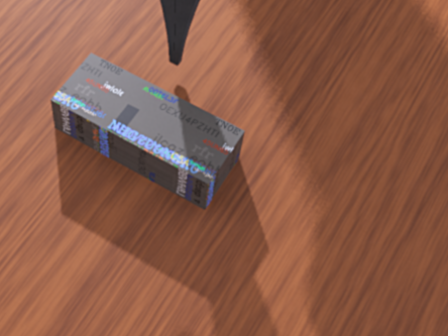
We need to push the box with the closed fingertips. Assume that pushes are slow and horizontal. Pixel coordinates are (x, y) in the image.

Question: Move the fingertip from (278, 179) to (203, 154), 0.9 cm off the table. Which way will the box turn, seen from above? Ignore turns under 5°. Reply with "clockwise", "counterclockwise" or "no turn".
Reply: no turn
